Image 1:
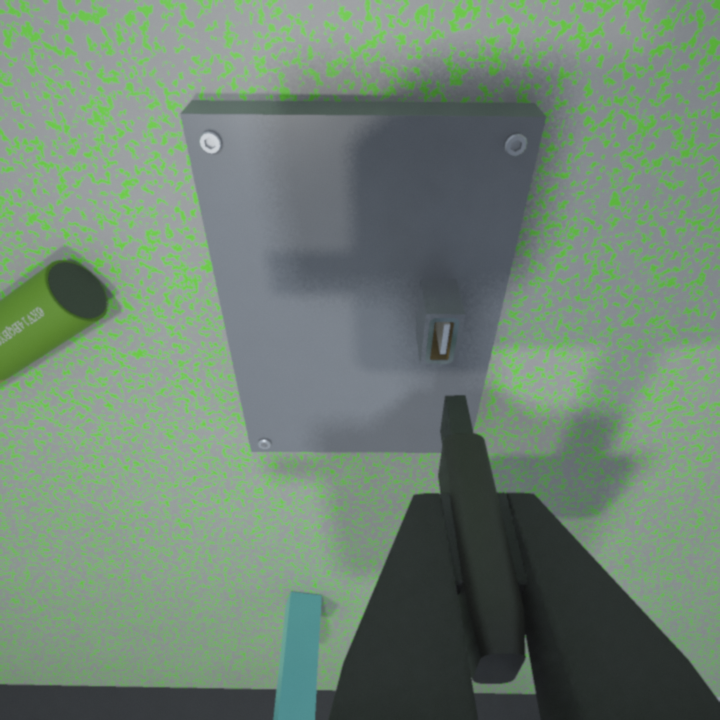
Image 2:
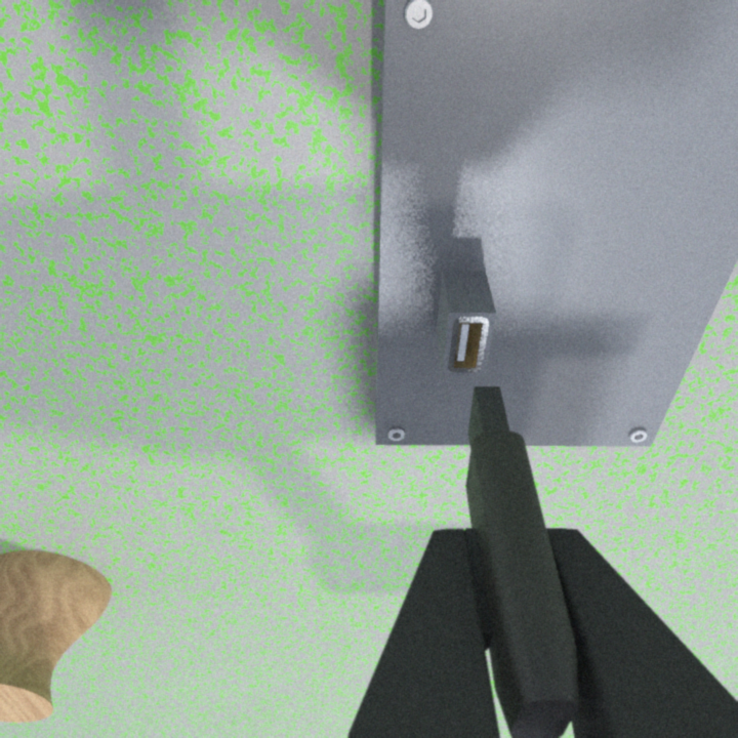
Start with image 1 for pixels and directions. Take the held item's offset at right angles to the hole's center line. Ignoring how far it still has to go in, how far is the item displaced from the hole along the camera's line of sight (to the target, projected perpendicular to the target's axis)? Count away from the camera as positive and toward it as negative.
+3 mm
